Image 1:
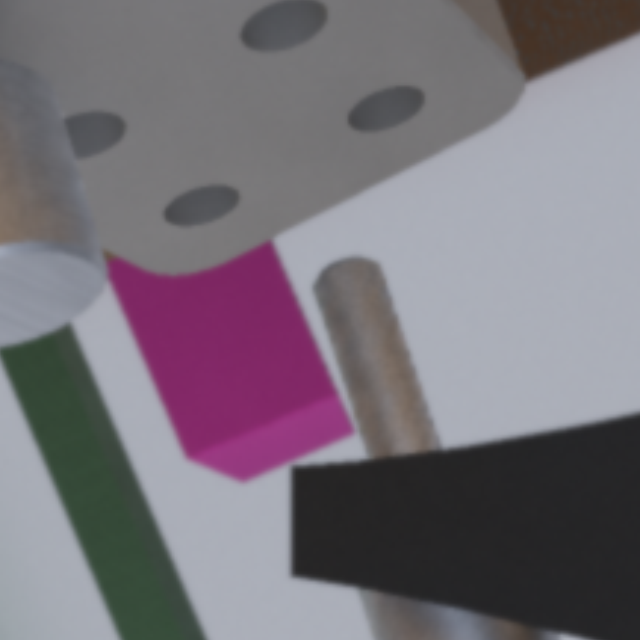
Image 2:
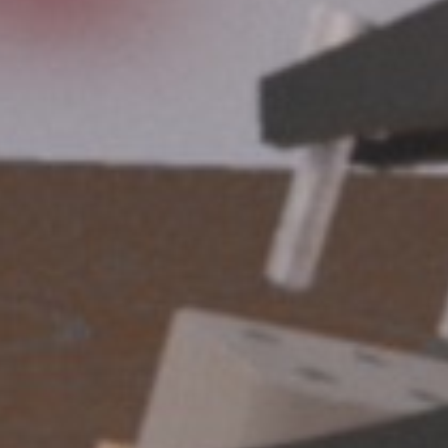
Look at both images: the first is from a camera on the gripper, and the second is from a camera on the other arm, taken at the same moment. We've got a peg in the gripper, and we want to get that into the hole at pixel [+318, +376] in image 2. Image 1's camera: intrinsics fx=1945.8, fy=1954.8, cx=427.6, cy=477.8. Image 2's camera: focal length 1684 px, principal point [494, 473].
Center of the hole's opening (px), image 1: [386, 109]
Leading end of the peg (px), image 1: [344, 269]
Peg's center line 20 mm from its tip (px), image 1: [416, 486]
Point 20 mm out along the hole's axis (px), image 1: [461, 324]
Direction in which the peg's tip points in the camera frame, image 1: [-0.30, -0.90, 0.30]
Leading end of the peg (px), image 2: [285, 286]
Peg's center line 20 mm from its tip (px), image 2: [328, 145]
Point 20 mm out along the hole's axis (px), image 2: [362, 234]
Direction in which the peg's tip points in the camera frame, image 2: [-0.31, 0.93, 0.21]
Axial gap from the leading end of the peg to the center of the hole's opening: 9.4 mm
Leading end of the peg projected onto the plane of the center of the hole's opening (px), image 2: [266, 351]
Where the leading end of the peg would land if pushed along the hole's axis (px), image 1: [312, 172]
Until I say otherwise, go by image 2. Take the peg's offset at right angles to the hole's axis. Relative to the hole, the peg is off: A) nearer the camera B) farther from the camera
B
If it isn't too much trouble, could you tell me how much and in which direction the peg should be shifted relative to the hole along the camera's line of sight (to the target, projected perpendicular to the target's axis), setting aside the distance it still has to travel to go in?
6.2 mm toward the camera
